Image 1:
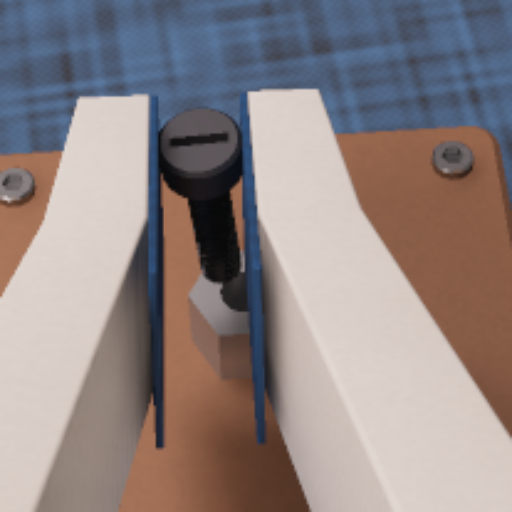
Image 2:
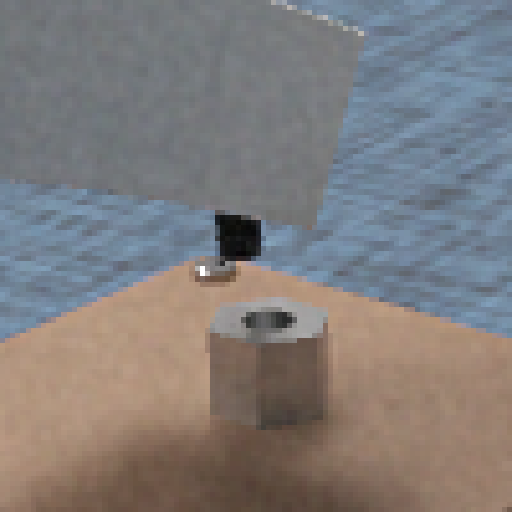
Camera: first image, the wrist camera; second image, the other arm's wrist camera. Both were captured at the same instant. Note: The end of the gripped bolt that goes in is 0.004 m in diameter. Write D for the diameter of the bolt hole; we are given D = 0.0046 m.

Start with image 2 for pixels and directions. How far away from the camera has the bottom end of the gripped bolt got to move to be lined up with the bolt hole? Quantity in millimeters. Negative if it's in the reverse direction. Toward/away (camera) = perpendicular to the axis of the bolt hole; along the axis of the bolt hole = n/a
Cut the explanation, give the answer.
-0.6
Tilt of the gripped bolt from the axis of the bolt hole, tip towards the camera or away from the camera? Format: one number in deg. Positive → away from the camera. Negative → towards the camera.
-1.2
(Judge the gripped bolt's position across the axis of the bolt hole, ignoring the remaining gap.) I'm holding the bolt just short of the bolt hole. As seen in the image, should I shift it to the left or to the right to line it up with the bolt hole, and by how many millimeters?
To the right, 2.2 mm
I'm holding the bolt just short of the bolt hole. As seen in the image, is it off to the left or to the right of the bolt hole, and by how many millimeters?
To the left, 2.2 mm
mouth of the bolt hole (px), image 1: (244, 291)
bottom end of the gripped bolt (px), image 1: (221, 266)
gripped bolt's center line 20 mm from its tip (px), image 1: (199, 141)
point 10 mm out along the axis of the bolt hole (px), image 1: (241, 230)
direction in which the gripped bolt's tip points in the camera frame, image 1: [0.08, 0.69, 0.72]
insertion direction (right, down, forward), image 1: [0.02, 0.71, 0.70]
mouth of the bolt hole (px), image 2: (268, 320)
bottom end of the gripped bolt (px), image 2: (241, 254)
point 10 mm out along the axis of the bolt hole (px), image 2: (265, 208)
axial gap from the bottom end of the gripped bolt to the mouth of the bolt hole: 5.8 mm
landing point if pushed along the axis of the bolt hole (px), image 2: (243, 318)
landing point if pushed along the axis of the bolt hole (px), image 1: (223, 301)
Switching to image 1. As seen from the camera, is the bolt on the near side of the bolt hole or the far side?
near
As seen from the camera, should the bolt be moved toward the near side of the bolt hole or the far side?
far
